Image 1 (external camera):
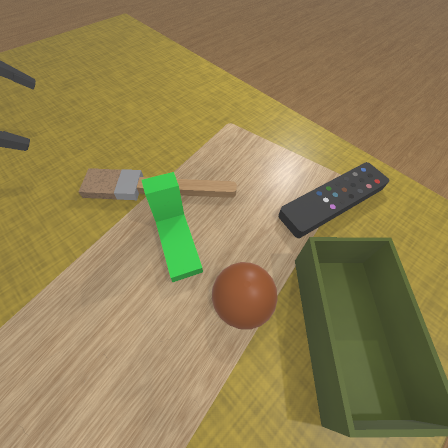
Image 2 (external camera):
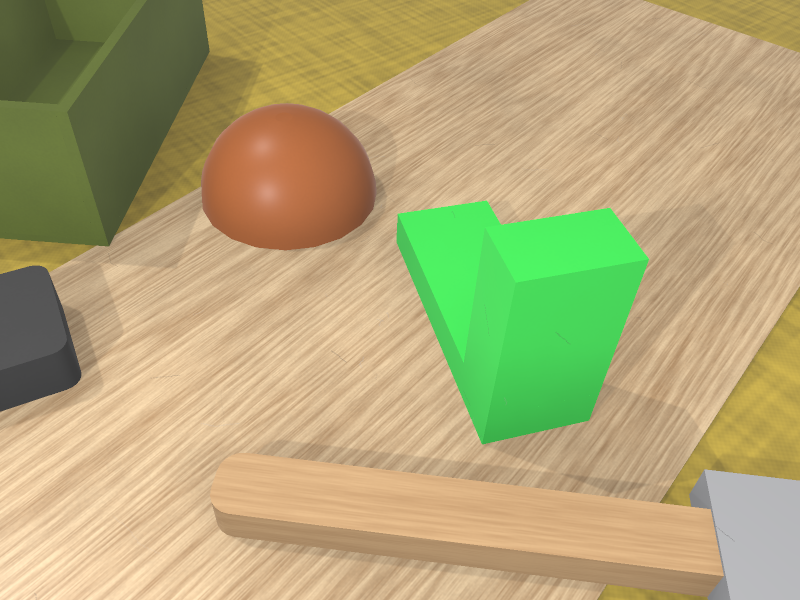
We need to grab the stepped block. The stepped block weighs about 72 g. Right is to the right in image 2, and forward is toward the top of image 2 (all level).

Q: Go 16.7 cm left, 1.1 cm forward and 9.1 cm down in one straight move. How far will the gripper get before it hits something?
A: About 15.5 cm
